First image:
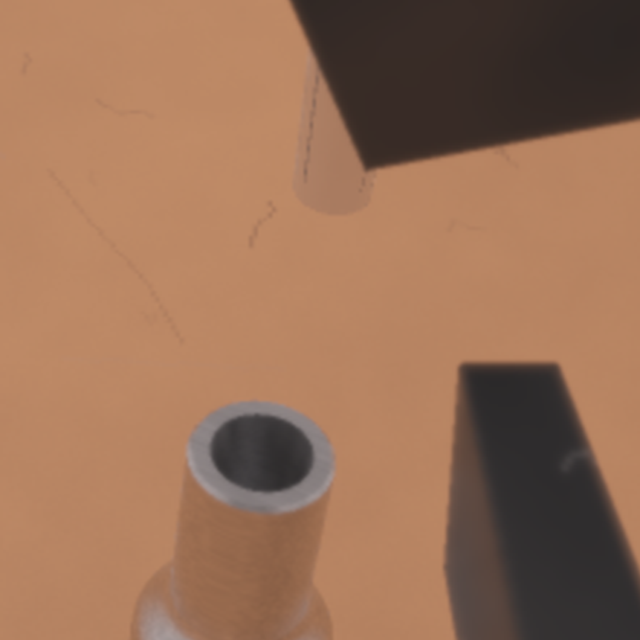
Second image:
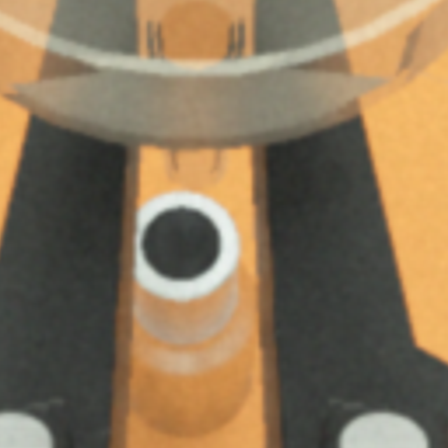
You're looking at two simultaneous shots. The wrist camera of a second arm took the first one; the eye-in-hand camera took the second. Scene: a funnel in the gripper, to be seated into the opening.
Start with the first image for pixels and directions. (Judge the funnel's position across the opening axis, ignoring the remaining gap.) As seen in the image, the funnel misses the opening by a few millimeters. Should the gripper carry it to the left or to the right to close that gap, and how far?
To the left, 2.1 mm
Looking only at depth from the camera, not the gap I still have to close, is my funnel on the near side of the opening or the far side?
It's on the far side.
